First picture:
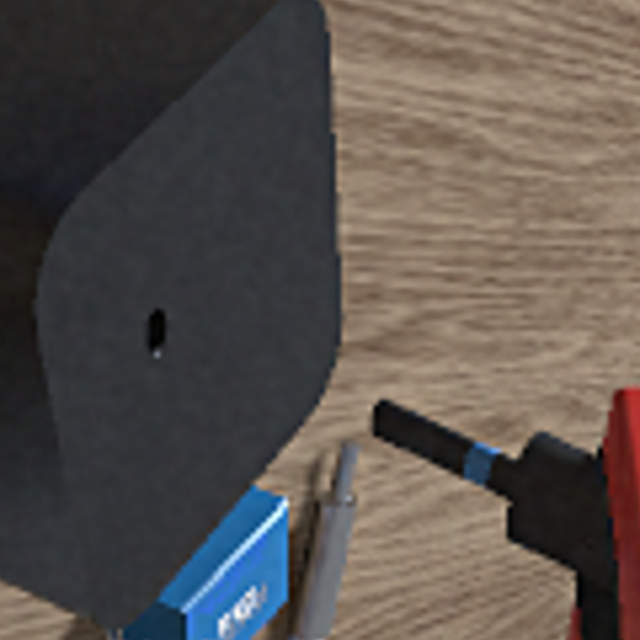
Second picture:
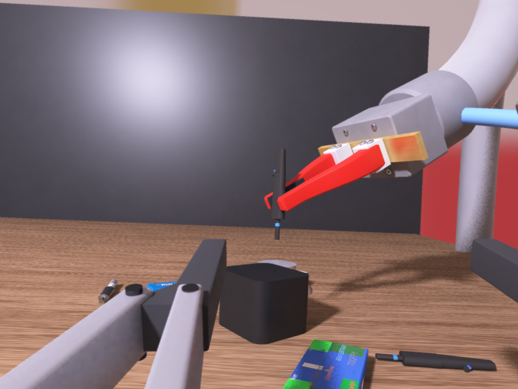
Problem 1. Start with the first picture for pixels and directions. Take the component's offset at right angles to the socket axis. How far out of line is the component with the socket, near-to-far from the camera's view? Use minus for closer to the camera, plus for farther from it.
+1.8 mm
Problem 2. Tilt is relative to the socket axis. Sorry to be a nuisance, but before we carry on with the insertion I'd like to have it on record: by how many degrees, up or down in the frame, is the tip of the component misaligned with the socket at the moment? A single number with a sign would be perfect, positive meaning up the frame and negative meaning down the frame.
+4°
